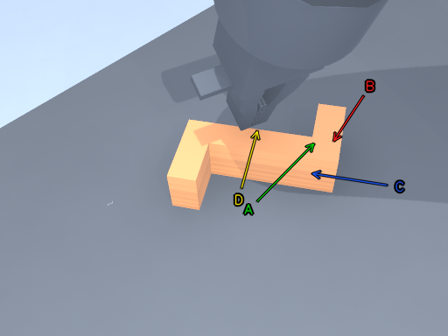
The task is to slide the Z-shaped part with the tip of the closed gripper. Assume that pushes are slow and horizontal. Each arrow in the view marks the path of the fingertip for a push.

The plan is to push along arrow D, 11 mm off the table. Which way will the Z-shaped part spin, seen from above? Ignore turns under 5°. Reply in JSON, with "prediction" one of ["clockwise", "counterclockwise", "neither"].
{"prediction": "clockwise"}
